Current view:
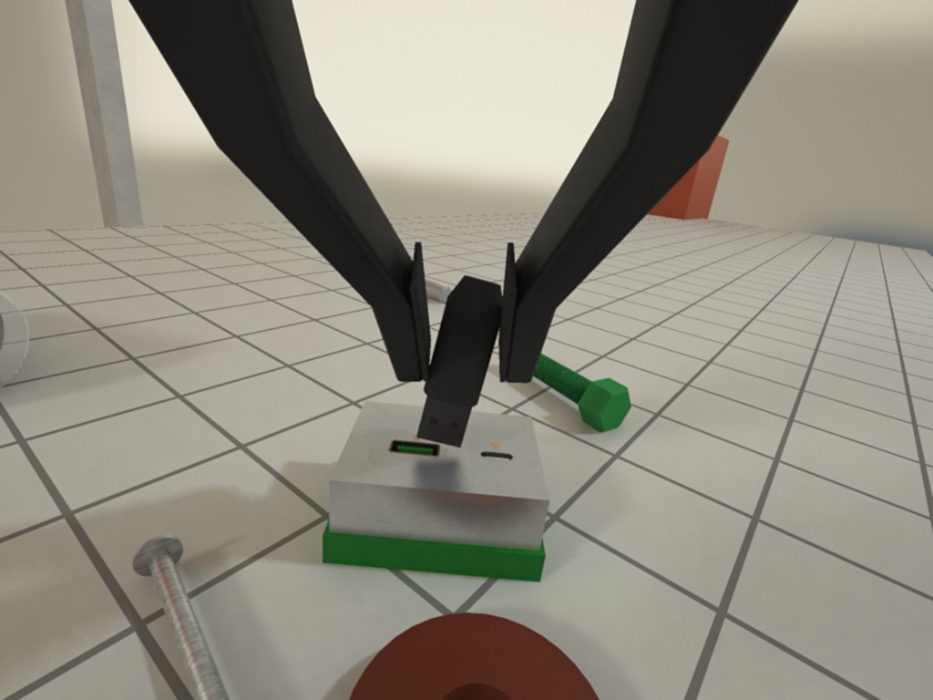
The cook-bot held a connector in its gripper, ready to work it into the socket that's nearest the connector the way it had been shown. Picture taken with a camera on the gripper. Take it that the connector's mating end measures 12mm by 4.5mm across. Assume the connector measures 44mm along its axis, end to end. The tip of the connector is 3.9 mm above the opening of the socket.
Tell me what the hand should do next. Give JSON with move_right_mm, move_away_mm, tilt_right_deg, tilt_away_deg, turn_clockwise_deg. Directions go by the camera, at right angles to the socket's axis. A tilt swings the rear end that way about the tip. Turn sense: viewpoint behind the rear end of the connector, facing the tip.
{"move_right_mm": -6.2, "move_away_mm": 1.2, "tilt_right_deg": -10, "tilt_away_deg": -8, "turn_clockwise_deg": 1}

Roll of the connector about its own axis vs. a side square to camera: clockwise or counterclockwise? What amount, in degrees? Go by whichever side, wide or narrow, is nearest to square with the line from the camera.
counterclockwise, 4°

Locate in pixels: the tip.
(438, 439)

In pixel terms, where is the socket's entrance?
(414, 448)

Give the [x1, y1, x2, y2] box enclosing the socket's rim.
[390, 440, 438, 455]

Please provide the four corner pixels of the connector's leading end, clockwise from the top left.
(417, 430), (460, 441), (460, 448), (416, 437)

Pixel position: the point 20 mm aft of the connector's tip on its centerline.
(458, 369)

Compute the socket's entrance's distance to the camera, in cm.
13.3 cm

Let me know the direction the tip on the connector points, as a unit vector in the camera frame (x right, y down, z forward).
[-0.26, 0.94, 0.23]

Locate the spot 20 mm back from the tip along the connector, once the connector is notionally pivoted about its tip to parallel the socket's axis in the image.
(445, 371)

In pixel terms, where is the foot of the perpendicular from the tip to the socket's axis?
(415, 435)

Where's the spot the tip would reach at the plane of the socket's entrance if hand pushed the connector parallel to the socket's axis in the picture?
(437, 452)

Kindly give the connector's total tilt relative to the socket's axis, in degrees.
12°
